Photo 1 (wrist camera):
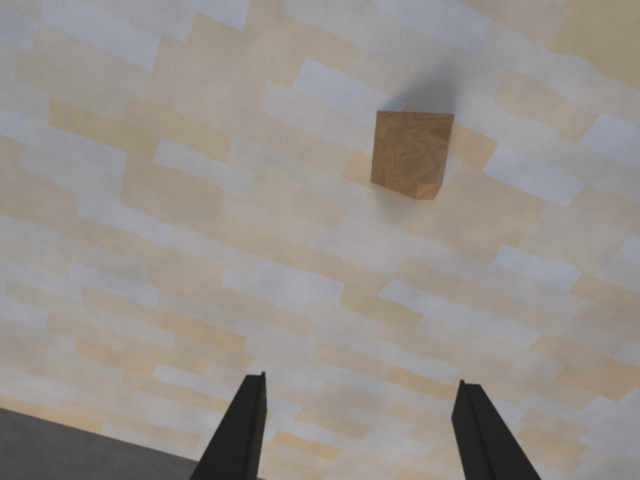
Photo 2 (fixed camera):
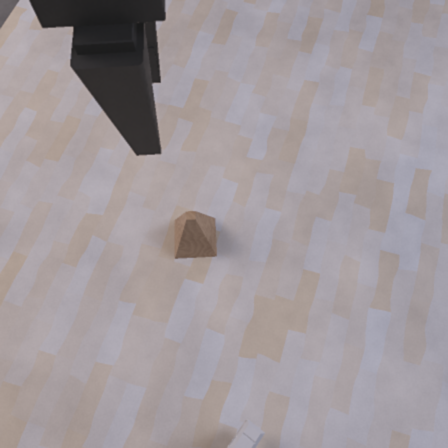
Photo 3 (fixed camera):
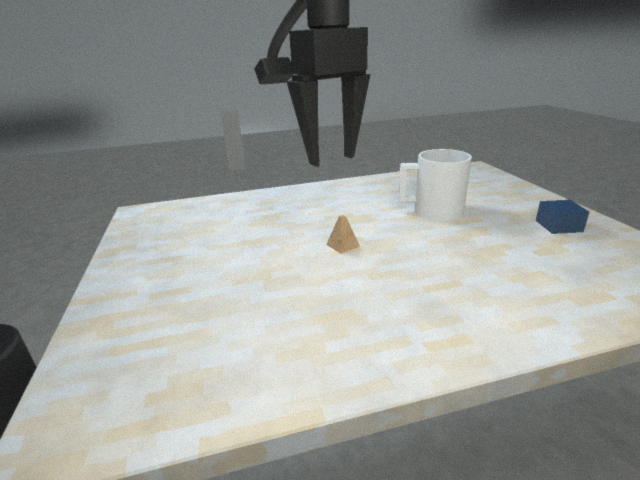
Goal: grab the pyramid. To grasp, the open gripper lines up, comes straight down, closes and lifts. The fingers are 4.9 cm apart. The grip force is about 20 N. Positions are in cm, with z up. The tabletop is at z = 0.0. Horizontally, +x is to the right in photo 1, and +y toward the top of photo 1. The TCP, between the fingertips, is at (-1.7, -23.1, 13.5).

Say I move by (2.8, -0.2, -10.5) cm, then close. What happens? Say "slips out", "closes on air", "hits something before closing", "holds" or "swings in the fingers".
closes on air
